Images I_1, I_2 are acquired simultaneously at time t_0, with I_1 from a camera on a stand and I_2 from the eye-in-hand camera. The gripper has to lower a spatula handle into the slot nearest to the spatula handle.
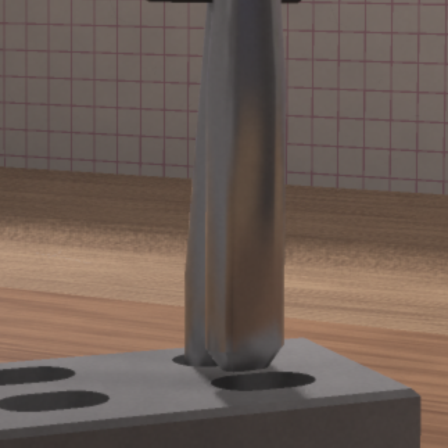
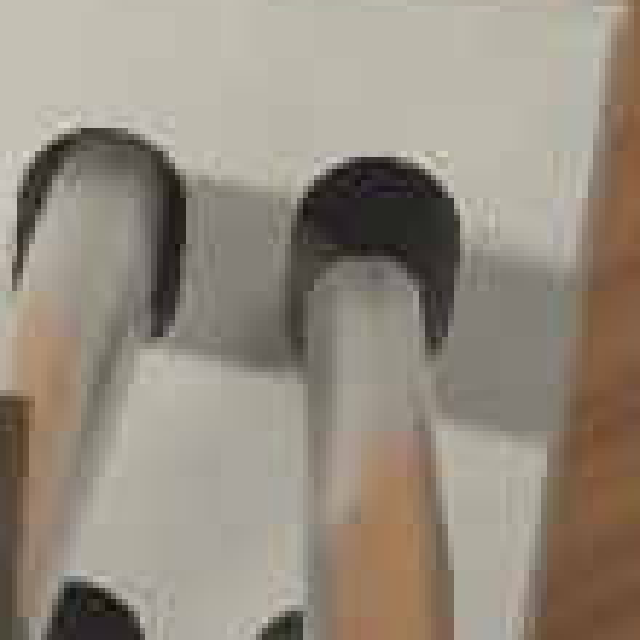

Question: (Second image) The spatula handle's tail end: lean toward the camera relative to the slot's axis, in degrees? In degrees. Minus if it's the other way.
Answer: 0
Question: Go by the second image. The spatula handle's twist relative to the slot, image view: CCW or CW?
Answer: CCW
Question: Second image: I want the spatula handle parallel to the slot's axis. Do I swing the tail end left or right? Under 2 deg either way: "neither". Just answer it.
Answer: neither
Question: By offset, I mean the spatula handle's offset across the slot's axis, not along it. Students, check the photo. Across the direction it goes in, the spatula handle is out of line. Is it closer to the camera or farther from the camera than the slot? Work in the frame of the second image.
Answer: Farther
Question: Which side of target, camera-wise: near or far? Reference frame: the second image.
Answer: Far.
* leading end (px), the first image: (244, 367)
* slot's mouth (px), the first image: (263, 380)
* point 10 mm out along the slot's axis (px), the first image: (264, 325)
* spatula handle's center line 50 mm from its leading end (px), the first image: (246, 86)
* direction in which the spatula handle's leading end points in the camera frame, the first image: [-0.01, 1.00, 0.08]
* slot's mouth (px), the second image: (371, 274)
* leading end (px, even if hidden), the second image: (362, 328)
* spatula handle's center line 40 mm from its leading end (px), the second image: (373, 554)
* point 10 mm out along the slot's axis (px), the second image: (374, 319)
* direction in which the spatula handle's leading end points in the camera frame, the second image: [0.00, -0.33, 0.94]
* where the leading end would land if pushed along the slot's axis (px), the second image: (362, 316)
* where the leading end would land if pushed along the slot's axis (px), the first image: (244, 382)
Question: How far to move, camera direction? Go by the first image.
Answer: 0.9 mm away from the camera.
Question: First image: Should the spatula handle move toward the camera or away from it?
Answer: away
